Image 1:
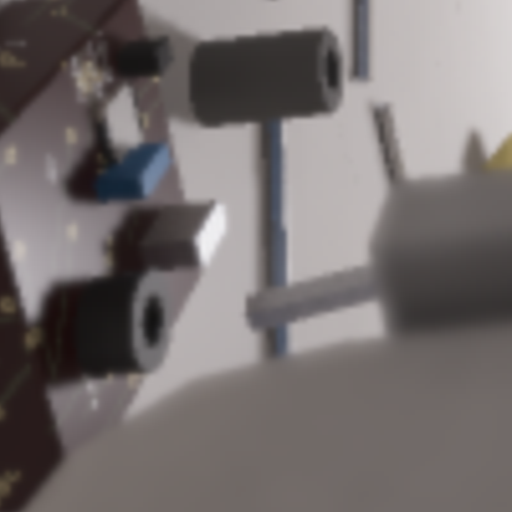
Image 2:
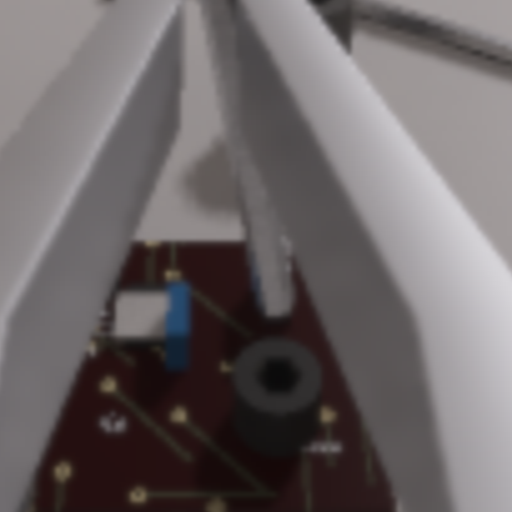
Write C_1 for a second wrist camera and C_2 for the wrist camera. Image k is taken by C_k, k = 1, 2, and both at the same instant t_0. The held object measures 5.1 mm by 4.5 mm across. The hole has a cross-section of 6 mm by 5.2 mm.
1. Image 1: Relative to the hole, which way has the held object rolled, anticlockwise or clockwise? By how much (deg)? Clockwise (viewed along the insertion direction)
Can't tell exactly from this view: probably between 26° clockwise and 10° anticlockwise. A closer look or another angle would help.
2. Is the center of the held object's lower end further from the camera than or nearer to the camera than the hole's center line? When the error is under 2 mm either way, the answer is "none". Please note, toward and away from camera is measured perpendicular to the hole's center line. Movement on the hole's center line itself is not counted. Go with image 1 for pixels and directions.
none
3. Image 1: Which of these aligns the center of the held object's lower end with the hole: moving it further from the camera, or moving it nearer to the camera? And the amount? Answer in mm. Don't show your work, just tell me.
further, 1.3 mm
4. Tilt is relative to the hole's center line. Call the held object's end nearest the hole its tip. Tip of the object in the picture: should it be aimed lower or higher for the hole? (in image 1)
higher
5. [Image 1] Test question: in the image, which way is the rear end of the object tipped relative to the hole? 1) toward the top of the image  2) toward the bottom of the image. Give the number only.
1
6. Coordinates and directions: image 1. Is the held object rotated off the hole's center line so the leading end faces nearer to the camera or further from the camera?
further
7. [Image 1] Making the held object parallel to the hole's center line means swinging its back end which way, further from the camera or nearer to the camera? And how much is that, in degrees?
further, 5°
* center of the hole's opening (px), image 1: (153, 320)
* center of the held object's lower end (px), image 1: (251, 313)
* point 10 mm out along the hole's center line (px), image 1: (231, 312)
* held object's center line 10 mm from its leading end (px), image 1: (327, 293)
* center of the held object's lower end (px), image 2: (276, 303)
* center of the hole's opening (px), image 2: (277, 374)
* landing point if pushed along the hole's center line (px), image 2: (275, 382)
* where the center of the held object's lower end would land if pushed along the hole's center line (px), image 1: (148, 324)
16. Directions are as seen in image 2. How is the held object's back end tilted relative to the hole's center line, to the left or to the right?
left
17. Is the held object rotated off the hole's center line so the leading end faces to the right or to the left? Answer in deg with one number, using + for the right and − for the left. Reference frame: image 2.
9
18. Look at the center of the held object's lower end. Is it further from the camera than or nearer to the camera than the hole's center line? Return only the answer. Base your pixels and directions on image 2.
nearer
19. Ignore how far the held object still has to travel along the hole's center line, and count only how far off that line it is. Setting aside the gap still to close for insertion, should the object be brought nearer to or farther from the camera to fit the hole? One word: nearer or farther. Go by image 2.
farther
